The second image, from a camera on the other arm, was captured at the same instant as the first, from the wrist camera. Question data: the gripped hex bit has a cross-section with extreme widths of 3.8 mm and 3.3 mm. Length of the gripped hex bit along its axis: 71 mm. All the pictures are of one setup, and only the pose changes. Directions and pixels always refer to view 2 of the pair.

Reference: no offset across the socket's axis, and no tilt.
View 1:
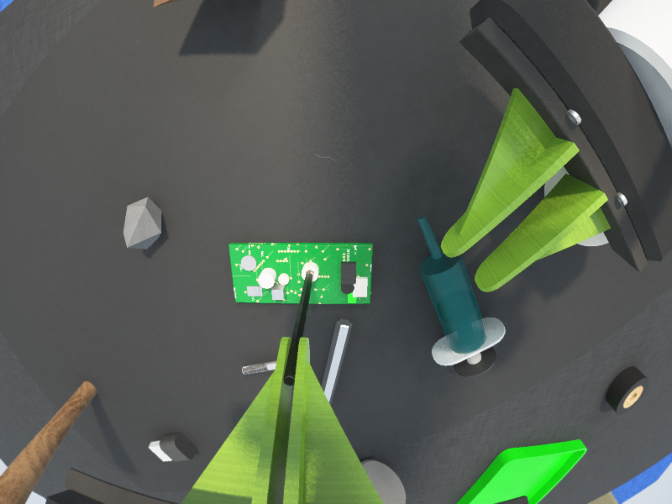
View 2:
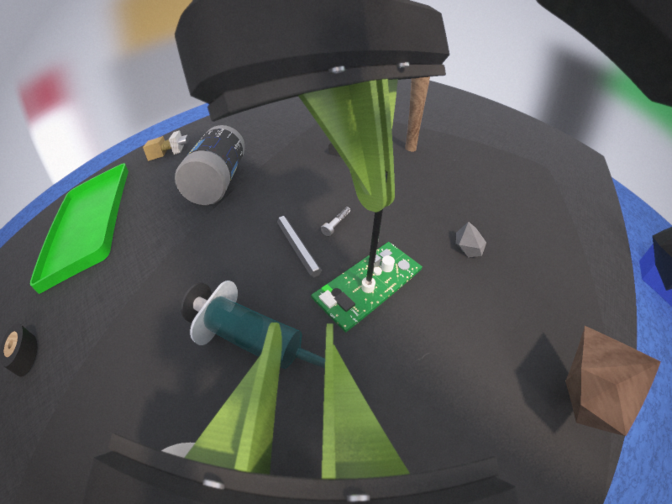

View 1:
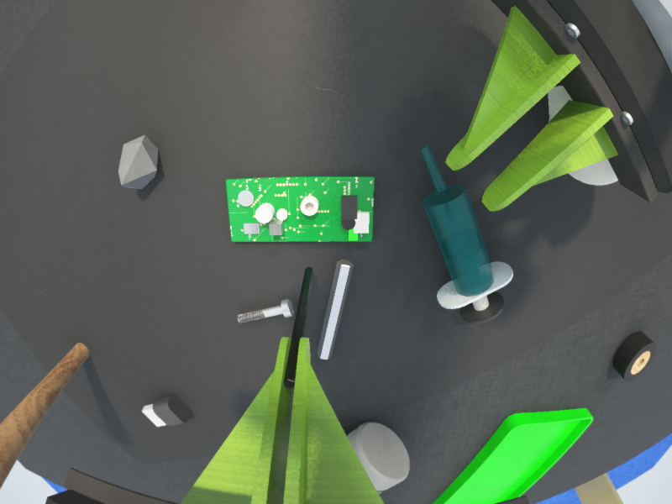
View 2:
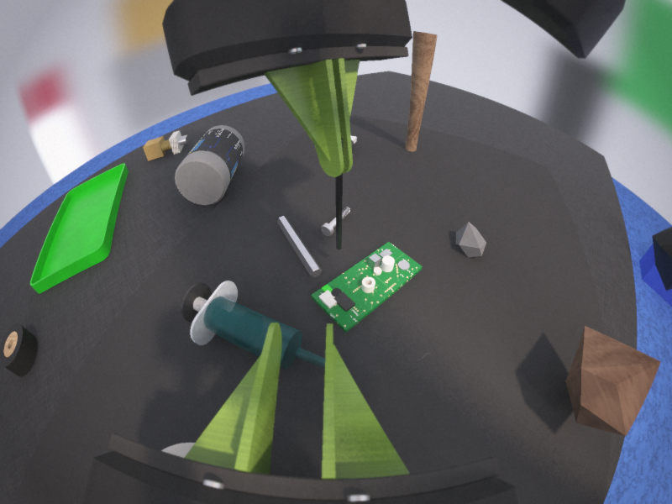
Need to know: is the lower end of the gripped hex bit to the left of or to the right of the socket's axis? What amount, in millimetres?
Left, 19.4 mm
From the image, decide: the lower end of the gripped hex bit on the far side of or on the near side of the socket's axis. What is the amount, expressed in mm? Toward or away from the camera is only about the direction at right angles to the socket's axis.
Far side, 18.9 mm
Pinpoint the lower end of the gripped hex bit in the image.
(338, 247)
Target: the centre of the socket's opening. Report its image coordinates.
(368, 282)
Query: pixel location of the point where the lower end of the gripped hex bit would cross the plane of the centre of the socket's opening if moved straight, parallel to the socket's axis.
(338, 256)
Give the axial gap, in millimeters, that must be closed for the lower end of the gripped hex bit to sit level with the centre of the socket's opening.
7.4 mm

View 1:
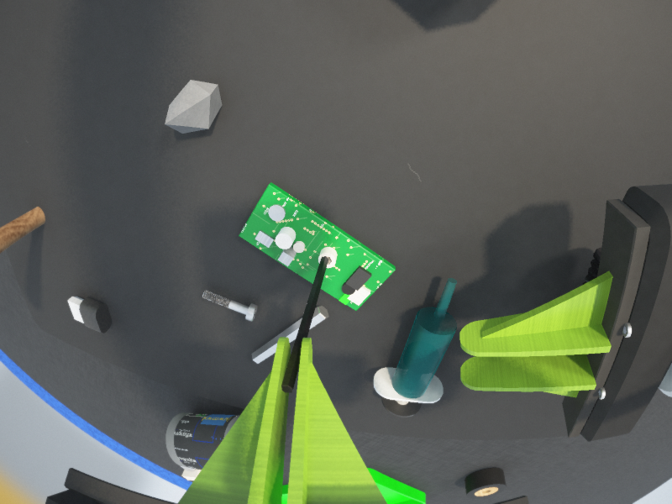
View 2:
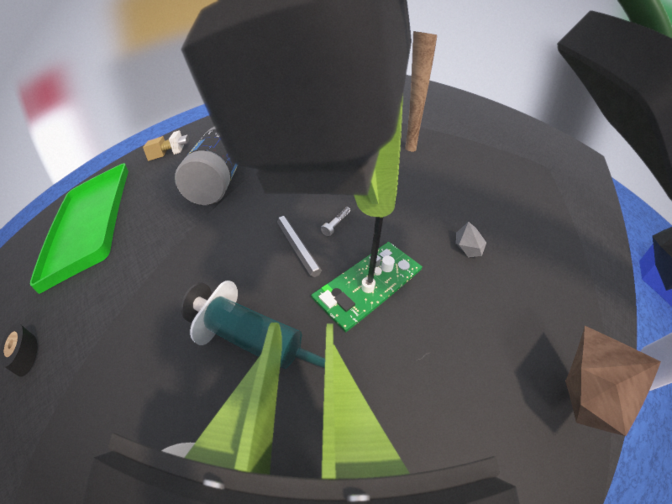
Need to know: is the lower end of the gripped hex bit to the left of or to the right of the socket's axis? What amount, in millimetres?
Right, 0.7 mm
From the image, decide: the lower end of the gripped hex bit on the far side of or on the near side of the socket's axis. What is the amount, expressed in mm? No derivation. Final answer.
Far side, 0.9 mm
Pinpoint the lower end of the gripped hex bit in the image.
(370, 280)
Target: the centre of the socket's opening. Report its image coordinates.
(368, 282)
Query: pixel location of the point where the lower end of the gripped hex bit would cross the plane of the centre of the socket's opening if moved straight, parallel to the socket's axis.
(370, 281)
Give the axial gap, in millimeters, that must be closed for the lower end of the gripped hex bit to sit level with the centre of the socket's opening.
0.1 mm

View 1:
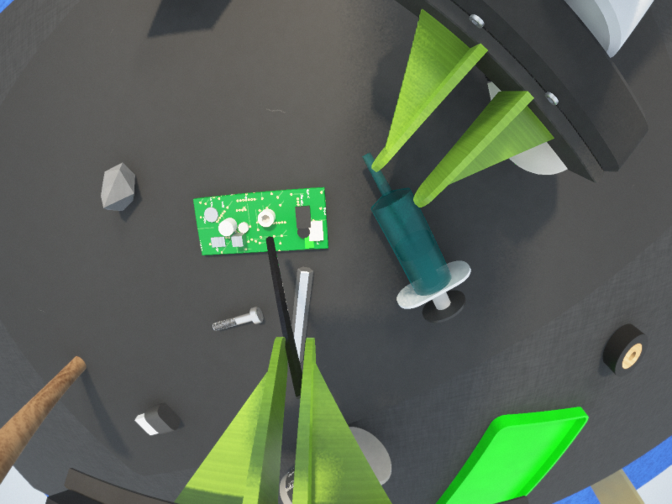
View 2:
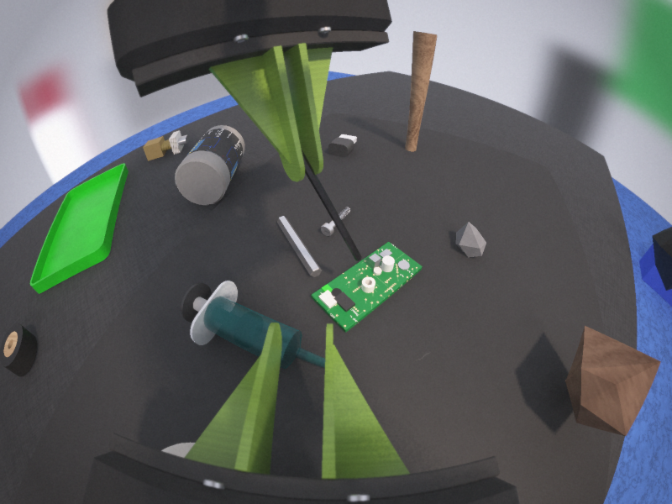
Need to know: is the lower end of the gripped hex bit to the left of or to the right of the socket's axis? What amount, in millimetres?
Left, 7.0 mm
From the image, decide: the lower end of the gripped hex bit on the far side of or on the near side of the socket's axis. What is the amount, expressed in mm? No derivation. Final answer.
Near side, 1.8 mm
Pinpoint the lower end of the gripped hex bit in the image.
(358, 258)
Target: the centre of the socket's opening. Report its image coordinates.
(368, 282)
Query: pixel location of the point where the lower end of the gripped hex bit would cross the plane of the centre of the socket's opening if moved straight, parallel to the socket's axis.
(356, 283)
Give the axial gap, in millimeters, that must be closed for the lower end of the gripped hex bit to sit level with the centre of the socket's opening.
21.4 mm

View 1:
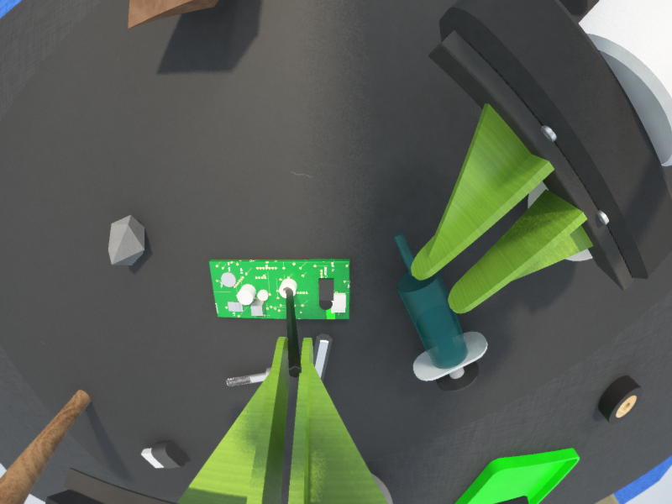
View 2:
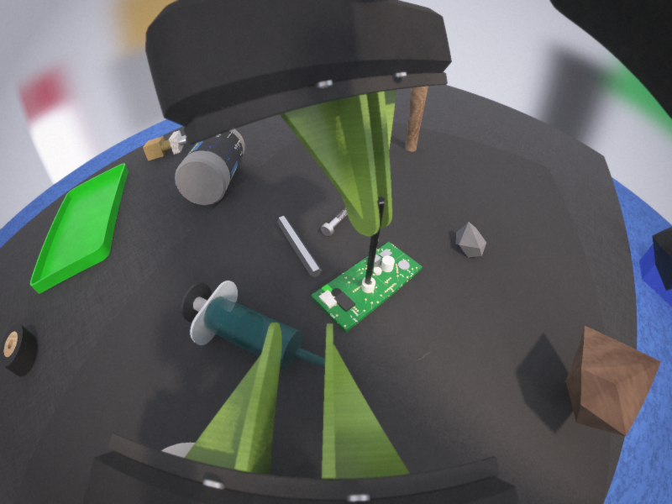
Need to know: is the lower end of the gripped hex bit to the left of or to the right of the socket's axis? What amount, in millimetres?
Left, 0.6 mm
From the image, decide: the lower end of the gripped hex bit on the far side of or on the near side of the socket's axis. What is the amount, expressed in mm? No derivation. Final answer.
Near side, 0.8 mm
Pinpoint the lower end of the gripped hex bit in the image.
(367, 282)
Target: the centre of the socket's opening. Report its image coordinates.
(368, 282)
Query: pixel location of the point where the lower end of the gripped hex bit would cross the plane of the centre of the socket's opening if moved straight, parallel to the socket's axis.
(367, 283)
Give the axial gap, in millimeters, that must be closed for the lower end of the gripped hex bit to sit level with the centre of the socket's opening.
1.1 mm
